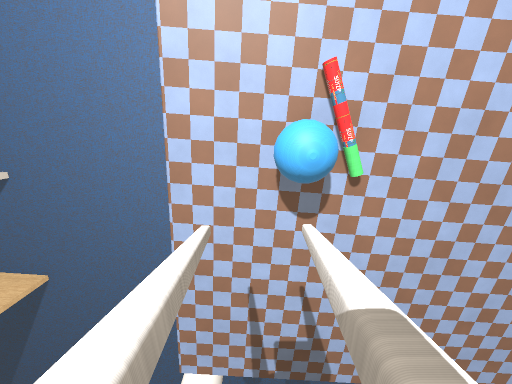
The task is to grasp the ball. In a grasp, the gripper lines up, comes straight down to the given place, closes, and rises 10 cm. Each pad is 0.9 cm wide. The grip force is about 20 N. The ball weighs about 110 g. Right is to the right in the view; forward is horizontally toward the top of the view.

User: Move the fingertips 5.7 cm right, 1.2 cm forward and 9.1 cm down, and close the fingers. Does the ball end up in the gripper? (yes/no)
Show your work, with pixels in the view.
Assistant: Open fingertips: (276, 183) and (335, 182)
Their height above the table: 4.2 cm
Way in: clear.
The fingers overlap it by 1.3 cm from their tips.
They only catch its edge, so the first finger pushes it aside.
Answer: no

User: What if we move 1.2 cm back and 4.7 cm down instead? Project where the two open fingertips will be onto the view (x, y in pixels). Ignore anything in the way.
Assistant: (222, 218) and (291, 217)

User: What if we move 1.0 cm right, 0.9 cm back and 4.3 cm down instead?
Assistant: (231, 217) and (302, 216)

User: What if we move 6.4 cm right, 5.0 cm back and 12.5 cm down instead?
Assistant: (277, 219) and (325, 219)

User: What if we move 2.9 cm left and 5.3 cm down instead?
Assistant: (193, 204) and (261, 203)
